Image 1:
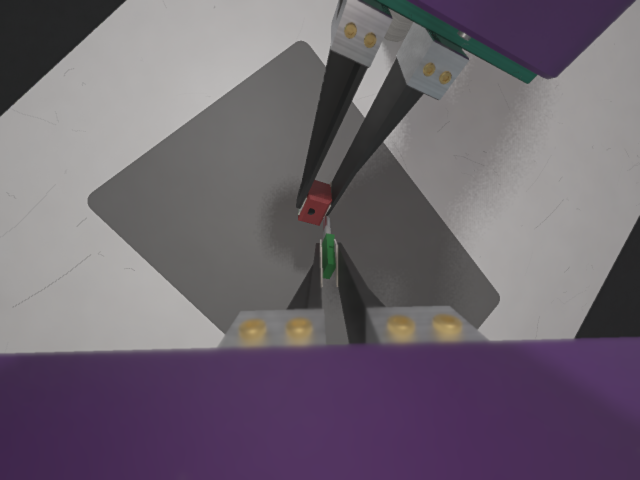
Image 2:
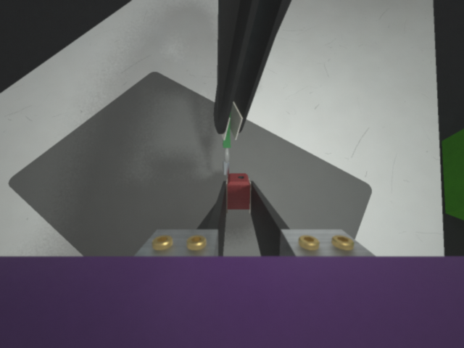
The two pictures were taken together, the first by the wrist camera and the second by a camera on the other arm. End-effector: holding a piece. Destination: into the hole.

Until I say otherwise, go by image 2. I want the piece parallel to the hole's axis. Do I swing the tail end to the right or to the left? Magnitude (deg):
0.0°
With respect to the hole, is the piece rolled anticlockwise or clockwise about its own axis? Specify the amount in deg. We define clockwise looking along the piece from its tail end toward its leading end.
Hard to tell from this view: somewhere between 11.0° clockwise and 24.0° anticlockwise. I'd look again from closer, or from another side.
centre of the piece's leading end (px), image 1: [325, 219]
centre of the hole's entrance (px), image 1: [310, 211]
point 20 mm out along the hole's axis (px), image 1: [310, 231]
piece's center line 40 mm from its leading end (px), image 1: [328, 264]
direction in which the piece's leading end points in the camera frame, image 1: [-0.02, -0.72, 0.70]
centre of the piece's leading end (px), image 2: [226, 174]
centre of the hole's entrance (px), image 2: [241, 177]
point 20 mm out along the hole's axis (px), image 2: [242, 151]
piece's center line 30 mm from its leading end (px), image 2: [226, 134]
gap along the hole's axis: 2.4 mm
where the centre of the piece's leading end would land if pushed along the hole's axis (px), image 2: [226, 176]
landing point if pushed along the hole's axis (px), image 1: [325, 216]
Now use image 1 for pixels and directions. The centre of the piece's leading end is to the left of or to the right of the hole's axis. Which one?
right
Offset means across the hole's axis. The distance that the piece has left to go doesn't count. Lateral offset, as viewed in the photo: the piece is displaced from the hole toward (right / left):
Right
